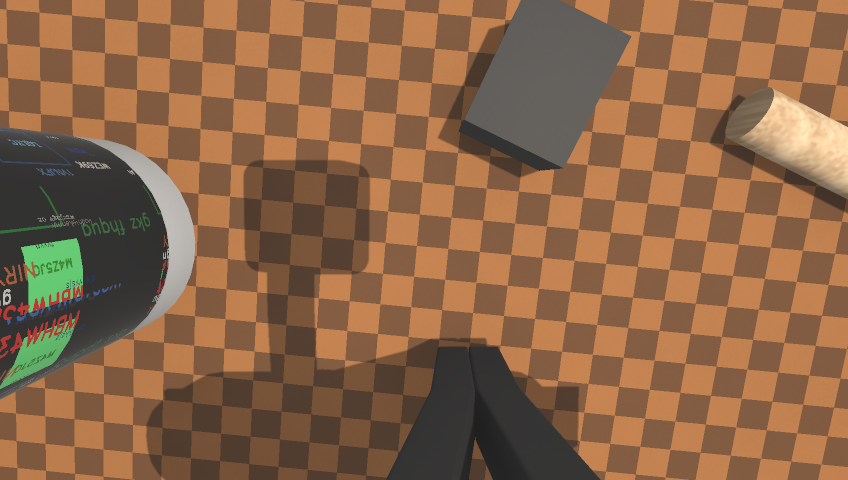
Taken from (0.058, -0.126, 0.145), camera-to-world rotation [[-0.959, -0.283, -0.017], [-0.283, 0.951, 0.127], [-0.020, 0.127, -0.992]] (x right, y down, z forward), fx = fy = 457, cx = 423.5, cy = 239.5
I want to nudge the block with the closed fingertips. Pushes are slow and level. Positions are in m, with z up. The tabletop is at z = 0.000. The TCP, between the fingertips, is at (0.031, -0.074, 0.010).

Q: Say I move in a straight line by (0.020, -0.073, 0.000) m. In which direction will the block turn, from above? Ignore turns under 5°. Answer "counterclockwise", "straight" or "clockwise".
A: clockwise
